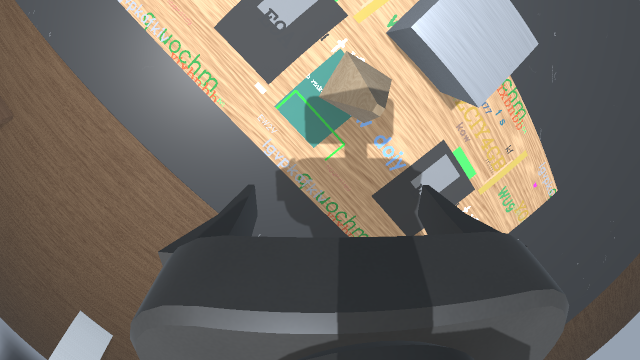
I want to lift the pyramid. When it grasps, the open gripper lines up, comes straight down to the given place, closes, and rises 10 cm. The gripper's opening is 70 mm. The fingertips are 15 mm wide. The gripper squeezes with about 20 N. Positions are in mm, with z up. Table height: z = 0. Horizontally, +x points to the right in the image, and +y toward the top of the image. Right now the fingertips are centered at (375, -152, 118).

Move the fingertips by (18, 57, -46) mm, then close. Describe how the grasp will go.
The fingers miss it, and close on air.

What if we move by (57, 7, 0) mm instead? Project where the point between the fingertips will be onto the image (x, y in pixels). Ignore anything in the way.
(466, 185)

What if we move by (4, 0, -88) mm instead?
(337, 139)

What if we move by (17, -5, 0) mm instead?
(379, 210)

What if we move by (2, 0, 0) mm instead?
(343, 200)
